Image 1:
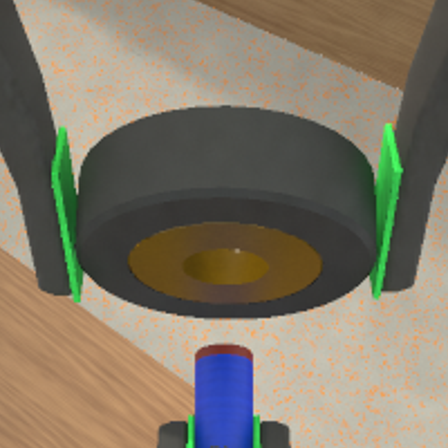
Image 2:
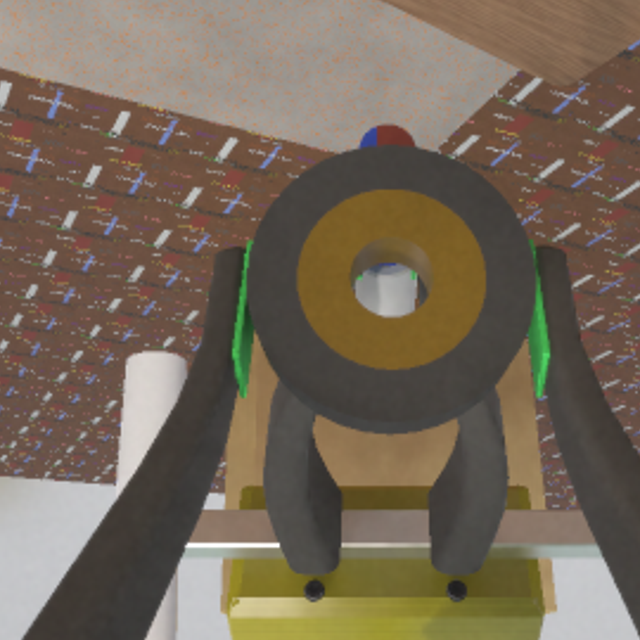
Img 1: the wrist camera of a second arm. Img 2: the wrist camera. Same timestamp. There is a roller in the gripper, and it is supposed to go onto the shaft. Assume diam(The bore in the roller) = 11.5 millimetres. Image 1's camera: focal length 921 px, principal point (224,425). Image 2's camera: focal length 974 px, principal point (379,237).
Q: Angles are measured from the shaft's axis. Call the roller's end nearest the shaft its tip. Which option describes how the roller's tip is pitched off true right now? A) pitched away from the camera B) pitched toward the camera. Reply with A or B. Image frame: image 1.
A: A
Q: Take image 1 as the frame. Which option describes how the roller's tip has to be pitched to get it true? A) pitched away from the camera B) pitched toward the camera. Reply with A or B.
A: B
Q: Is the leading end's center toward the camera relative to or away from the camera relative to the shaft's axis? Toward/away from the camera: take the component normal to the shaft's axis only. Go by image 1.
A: Toward
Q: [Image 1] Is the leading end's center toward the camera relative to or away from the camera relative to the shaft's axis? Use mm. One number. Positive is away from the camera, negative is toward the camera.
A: -26.1
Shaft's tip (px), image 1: (223,354)
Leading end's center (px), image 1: (225,267)
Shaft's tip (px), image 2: (387,149)
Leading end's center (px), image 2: (389,299)
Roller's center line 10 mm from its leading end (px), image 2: (391,279)
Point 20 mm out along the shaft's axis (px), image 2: (388,83)
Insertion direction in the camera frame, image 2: [0.00, 0.38, 0.93]
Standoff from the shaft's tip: 2.3 mm
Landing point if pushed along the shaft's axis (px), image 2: (389,304)
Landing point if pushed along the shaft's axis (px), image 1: (225,283)
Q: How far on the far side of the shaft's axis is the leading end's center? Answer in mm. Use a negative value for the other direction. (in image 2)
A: -26.1
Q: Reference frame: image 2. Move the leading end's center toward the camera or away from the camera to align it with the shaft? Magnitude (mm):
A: 26.1 mm away
